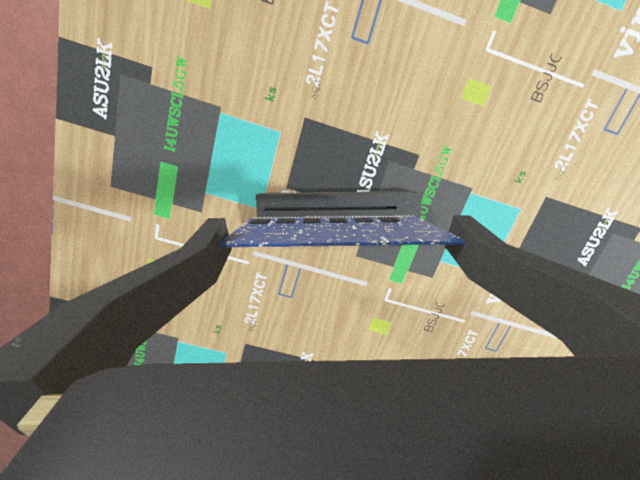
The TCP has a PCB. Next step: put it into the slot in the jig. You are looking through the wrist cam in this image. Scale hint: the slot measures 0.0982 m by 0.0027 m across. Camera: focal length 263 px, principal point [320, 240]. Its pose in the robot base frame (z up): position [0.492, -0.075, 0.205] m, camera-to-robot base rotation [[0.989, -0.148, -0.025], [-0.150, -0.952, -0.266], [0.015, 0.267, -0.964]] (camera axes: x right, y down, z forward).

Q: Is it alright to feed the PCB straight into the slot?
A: Yes. It's lined up and straight, so guide it straight in.
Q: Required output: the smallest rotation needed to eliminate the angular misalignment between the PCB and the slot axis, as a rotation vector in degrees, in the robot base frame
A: [0, 0, 0]
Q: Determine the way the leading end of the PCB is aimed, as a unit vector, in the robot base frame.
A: [0.00, 0.00, -1.00]
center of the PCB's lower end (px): [333, 217]
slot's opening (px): [330, 208]
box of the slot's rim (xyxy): [265, 206, 395, 211]
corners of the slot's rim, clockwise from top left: [265, 207], [395, 206], [394, 209], [265, 211]
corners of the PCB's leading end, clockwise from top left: [255, 217], [409, 215], [409, 218], [256, 219]
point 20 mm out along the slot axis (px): [332, 213]
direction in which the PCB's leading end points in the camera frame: [-0.01, -0.27, 0.96]
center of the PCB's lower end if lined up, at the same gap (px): [333, 218]
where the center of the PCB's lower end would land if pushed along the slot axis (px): [329, 208]
